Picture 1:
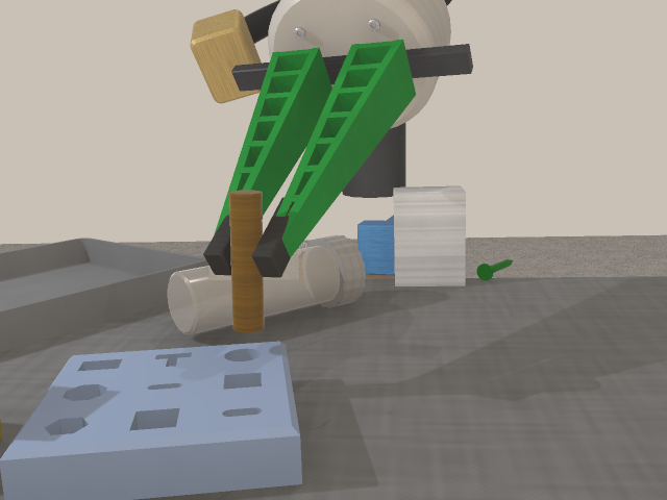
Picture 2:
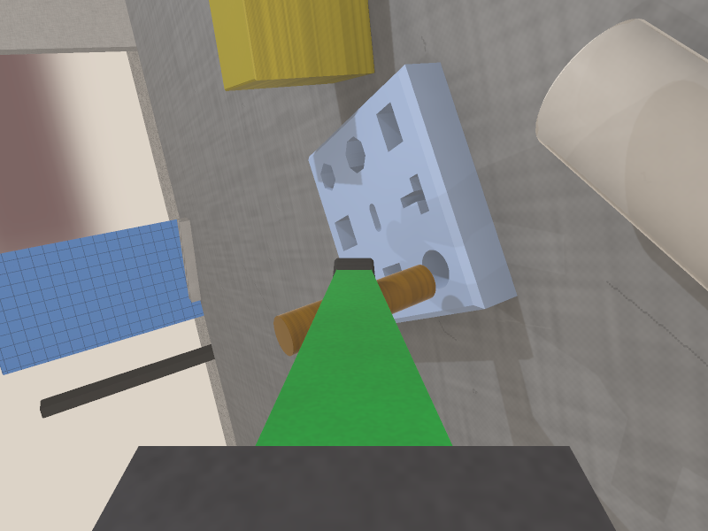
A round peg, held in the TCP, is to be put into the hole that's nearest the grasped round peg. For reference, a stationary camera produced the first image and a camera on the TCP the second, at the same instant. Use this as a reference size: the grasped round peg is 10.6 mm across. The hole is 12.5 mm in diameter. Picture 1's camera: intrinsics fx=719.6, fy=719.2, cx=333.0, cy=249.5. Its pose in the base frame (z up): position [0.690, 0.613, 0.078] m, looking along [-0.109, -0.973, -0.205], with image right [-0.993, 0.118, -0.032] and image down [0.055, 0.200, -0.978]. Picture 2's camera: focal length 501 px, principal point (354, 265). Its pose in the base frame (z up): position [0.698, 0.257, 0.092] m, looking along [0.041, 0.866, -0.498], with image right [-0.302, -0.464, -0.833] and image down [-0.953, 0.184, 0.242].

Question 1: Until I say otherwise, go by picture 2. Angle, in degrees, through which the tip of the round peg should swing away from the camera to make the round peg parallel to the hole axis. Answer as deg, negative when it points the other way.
0.6
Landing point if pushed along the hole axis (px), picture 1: (249, 350)
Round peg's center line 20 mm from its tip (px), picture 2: (368, 303)
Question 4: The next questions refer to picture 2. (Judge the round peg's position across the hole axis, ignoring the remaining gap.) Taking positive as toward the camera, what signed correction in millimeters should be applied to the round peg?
-3 mm
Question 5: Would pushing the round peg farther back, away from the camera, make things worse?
No
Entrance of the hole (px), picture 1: (242, 354)
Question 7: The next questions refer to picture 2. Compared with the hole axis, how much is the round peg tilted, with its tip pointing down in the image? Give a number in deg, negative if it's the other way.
-2.0
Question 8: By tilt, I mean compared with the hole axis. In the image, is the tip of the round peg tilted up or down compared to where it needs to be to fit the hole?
up
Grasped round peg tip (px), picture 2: (423, 281)
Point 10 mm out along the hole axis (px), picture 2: (410, 277)
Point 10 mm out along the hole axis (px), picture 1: (241, 326)
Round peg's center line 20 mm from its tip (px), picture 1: (247, 270)
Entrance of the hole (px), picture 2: (435, 269)
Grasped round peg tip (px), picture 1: (248, 327)
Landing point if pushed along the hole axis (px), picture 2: (444, 274)
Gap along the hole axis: 8 mm
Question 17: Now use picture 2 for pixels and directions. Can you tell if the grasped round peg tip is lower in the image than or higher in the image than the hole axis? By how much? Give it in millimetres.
2 mm lower
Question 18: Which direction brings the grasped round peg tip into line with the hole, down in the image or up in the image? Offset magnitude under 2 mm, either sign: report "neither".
Up
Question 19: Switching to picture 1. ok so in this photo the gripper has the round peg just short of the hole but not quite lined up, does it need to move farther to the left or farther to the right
farther to the left
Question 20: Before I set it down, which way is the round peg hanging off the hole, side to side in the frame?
Right
